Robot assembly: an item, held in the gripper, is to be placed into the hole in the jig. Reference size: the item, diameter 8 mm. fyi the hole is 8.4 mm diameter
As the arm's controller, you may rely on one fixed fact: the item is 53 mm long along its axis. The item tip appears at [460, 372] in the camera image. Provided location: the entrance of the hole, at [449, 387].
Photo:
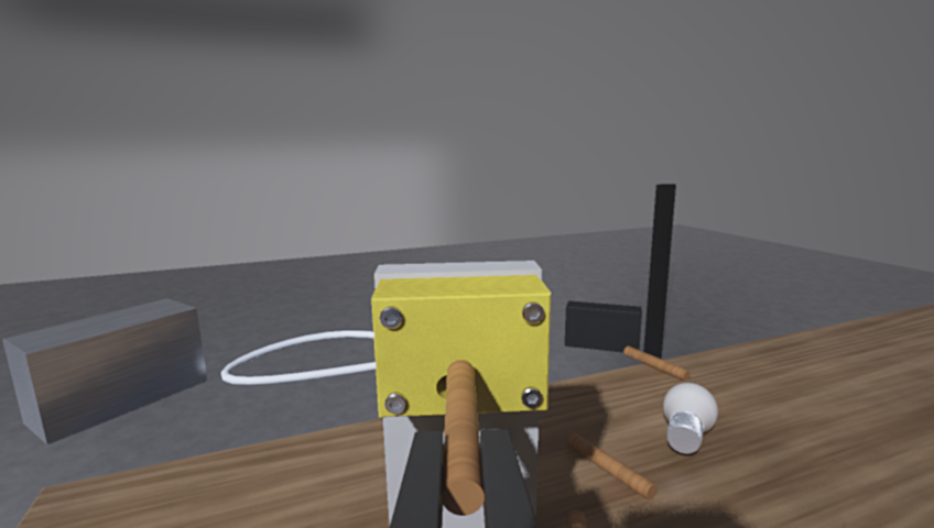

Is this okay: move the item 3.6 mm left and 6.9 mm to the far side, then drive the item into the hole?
No. Tilt the item's rear end 2° right, pivoting on its tip. Then make that move, and guide it straight in.
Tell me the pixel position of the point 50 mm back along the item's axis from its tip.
[462, 487]
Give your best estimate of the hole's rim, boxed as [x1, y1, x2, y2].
[436, 374, 463, 399]
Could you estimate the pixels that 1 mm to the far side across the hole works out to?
3.0
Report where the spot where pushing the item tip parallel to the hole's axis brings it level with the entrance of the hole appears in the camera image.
[460, 365]
